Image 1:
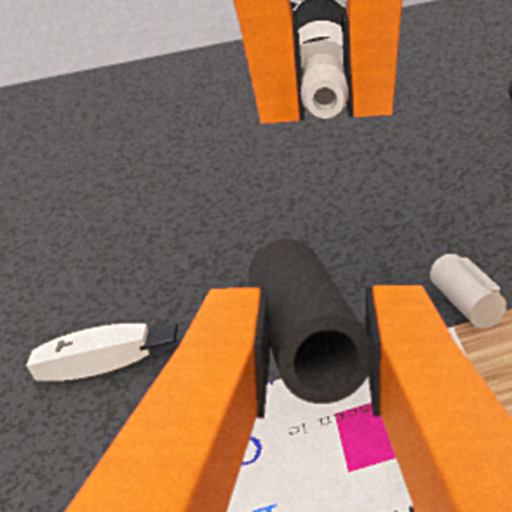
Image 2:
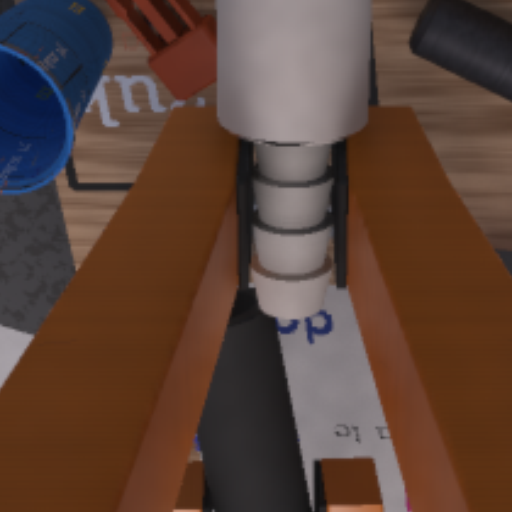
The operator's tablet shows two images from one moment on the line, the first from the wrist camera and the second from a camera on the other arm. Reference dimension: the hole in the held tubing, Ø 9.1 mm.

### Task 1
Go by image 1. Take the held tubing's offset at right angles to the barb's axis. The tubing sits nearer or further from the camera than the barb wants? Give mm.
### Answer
Further, 28 mm.
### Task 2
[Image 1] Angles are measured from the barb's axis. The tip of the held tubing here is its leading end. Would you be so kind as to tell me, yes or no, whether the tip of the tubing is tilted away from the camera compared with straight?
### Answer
Yes
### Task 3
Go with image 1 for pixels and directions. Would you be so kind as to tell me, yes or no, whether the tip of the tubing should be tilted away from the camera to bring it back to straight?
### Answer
No
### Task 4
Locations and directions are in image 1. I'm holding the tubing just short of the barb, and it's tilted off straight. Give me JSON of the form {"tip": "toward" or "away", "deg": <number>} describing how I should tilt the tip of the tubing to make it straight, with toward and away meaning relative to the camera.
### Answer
{"tip": "toward", "deg": 5.9}
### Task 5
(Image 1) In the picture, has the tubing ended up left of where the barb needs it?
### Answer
Yes
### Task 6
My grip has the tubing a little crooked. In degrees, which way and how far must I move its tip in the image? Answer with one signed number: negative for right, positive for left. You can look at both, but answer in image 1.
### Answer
-10.0°
